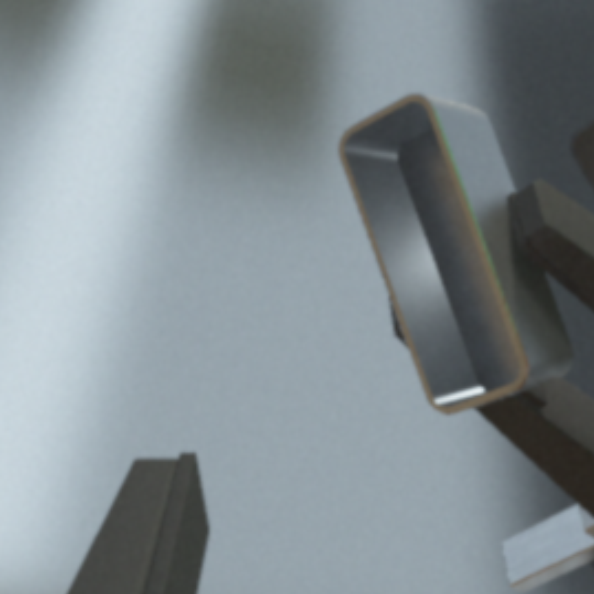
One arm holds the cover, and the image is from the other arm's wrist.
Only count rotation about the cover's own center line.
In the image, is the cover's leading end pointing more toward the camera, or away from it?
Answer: Toward
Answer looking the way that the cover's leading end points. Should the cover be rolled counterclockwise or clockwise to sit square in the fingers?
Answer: Clockwise
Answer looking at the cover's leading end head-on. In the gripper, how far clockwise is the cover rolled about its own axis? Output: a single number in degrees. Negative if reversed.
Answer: 9
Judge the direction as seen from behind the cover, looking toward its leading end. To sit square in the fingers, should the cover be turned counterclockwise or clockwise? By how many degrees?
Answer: Clockwise, 9°
